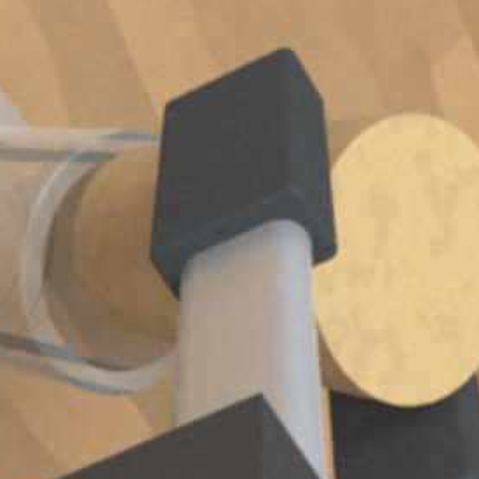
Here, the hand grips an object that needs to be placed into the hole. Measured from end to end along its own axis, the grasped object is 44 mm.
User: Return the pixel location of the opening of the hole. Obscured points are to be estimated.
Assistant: (131, 261)

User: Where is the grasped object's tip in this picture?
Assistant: (151, 238)

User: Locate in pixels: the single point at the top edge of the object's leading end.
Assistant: (162, 146)

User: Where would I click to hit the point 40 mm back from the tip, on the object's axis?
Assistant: (387, 255)

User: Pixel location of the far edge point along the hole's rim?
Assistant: (211, 270)

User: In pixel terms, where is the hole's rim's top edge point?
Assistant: (145, 154)

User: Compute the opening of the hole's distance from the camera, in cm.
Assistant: 17.9 cm

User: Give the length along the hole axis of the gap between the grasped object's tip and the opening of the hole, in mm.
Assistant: 4.0 mm

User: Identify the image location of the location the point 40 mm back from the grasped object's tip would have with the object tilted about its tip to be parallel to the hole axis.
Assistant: (407, 267)

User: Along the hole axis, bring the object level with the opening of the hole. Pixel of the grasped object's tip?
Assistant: (130, 236)

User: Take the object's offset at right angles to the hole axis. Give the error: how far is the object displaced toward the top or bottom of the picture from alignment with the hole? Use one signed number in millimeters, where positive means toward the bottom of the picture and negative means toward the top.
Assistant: -3.0 mm

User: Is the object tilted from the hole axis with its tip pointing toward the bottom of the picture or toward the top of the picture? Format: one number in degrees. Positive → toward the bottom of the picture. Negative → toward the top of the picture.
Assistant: 1

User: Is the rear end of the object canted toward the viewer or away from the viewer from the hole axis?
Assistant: toward

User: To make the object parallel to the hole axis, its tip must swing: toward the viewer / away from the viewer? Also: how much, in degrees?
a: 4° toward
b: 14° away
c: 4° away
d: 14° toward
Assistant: a
